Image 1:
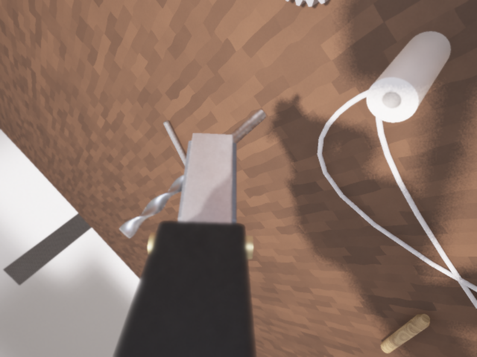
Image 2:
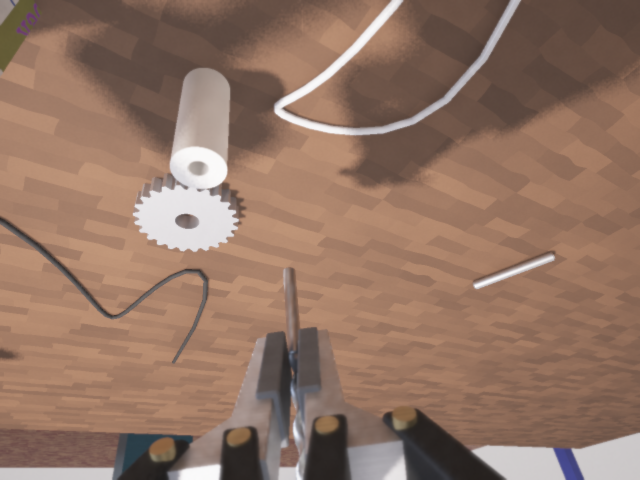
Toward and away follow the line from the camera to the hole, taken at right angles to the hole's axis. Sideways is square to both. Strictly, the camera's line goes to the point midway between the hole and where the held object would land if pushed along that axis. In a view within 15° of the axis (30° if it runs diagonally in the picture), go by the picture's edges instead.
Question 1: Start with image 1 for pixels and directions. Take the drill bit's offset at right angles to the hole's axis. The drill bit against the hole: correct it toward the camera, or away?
toward the camera
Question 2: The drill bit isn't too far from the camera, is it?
Yes, it is.
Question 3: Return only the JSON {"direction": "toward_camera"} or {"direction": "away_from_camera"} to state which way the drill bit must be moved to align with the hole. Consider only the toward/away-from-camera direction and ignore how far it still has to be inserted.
{"direction": "toward_camera"}
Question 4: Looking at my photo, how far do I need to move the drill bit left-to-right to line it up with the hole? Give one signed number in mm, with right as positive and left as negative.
+29.8 mm
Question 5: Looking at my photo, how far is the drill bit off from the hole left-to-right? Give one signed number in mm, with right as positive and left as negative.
-29.8 mm
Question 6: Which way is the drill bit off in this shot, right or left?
It's off to the left.
